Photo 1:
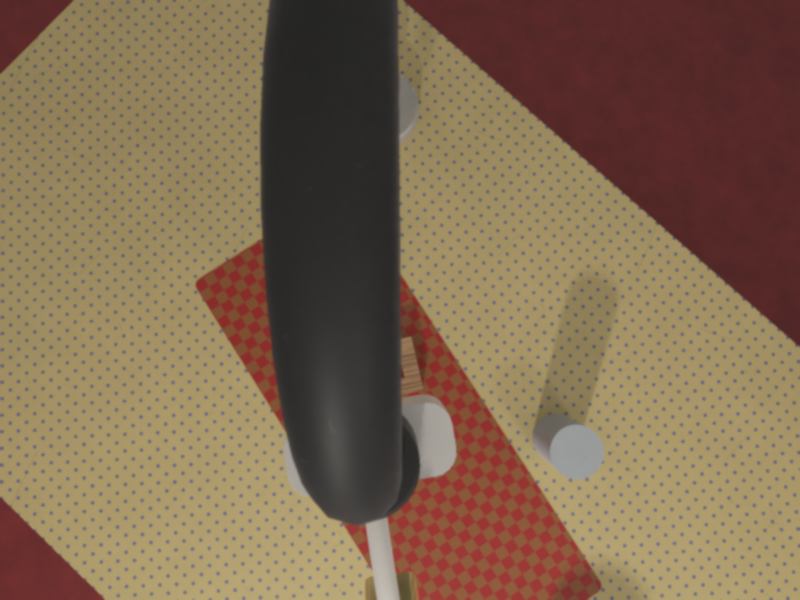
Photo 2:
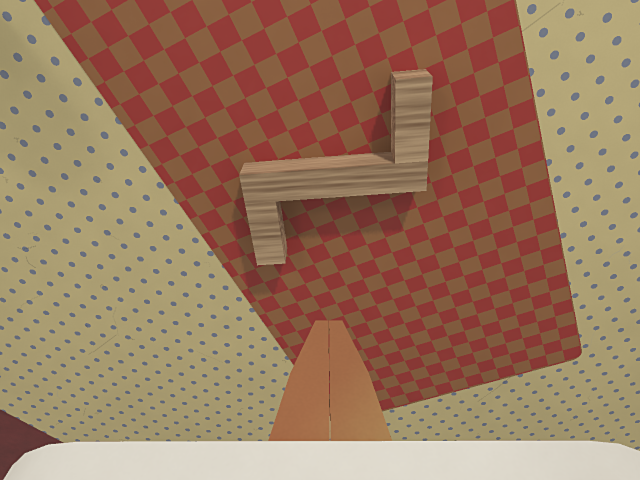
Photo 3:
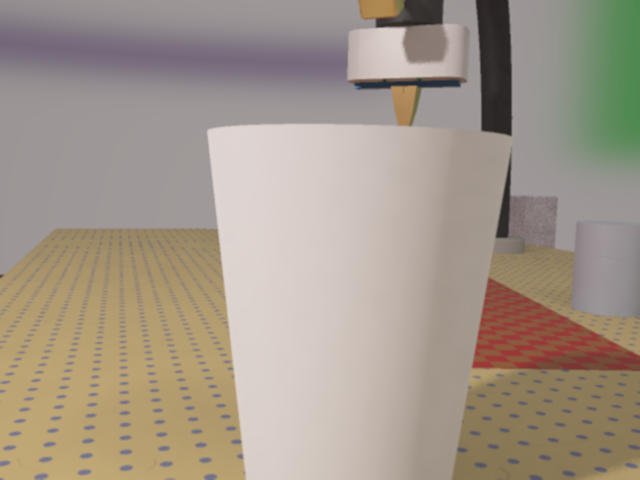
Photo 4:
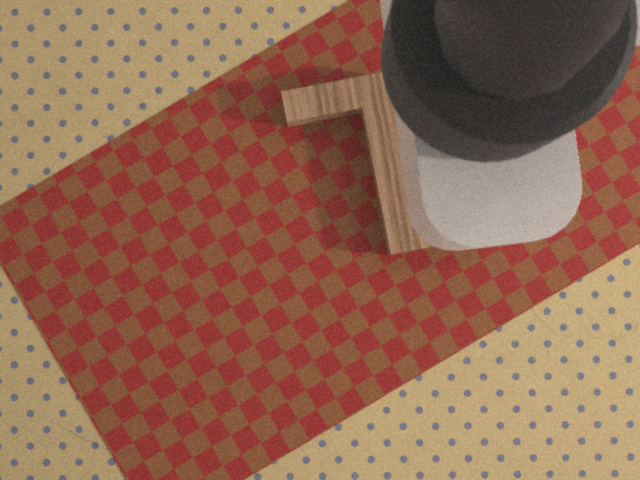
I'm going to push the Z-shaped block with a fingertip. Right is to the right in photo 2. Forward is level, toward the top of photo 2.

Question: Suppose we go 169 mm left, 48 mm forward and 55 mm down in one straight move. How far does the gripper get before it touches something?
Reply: All the way
